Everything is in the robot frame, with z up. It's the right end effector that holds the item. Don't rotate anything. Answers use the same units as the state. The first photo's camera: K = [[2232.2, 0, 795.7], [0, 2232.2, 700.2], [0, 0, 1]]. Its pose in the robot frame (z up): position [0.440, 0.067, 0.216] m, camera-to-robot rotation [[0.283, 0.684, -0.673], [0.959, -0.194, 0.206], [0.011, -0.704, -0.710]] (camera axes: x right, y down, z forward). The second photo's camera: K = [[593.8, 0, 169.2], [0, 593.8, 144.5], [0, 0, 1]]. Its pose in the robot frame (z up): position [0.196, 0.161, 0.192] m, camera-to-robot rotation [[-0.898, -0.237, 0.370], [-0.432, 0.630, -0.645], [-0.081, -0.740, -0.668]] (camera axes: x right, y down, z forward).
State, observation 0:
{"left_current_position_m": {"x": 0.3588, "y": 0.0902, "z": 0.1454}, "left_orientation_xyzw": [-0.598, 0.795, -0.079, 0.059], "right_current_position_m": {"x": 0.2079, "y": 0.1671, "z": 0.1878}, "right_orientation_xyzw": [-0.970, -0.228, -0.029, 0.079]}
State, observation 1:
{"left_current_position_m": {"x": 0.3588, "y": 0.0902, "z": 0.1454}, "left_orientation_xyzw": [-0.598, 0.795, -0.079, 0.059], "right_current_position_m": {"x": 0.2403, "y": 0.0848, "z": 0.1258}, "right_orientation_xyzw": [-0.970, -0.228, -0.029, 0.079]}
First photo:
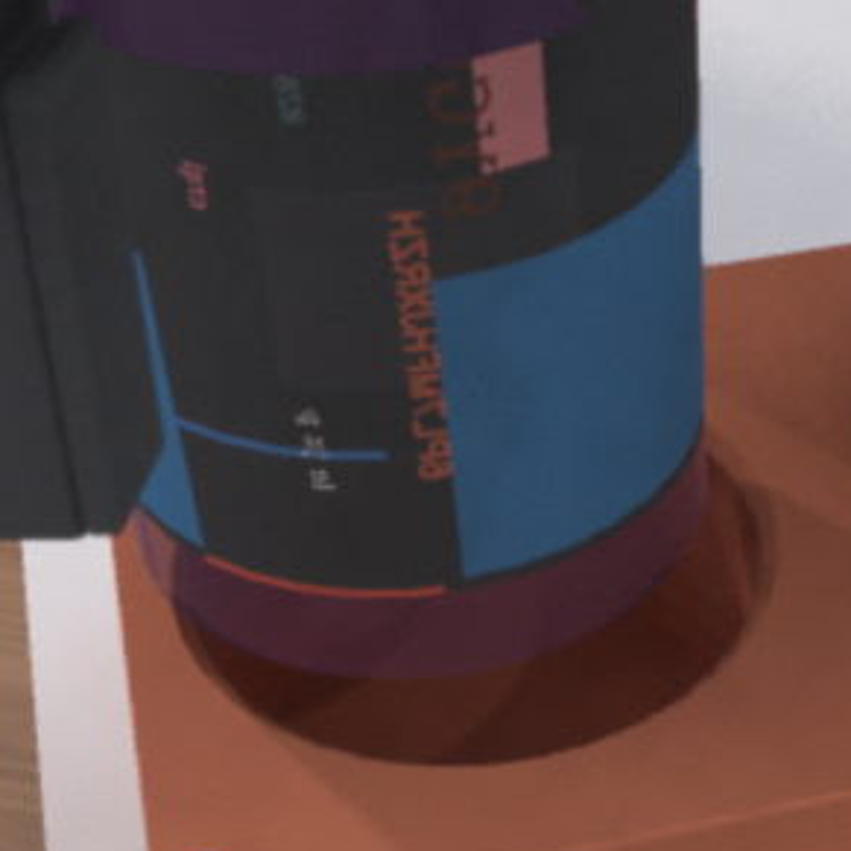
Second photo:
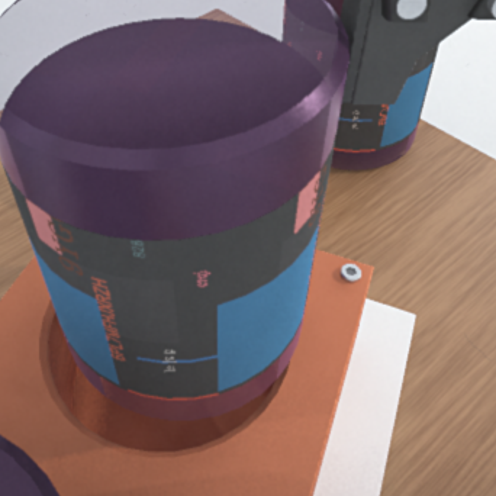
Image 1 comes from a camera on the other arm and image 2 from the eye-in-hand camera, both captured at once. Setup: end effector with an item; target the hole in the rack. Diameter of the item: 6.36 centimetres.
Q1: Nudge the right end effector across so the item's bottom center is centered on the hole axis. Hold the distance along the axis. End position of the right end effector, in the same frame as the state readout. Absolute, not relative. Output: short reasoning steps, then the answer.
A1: Now at {"x": 0.2403, "y": 0.0848, "z": 0.1258}
Move by {"x": 0.0035, "y": 0.0048, "z": 0.0000}
x: 0.2403 + 0.0035 = 0.2438
y: 0.0848 + 0.0048 = 0.0896
z: 0.1258 + 0.0000 = 0.1258
Answer: {"x": 0.2438, "y": 0.0896, "z": 0.1258}
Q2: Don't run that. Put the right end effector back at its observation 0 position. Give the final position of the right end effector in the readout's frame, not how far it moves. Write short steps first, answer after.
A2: Now at {"x": 0.2403, "y": 0.0848, "z": 0.1258}
Move by {"x": -0.0324, "y": 0.0823, "z": 0.0620}
x: 0.2403 - 0.0324 = 0.2079
y: 0.0848 + 0.0823 = 0.1671
z: 0.1258 + 0.0620 = 0.1878
Answer: {"x": 0.2079, "y": 0.1671, "z": 0.1878}
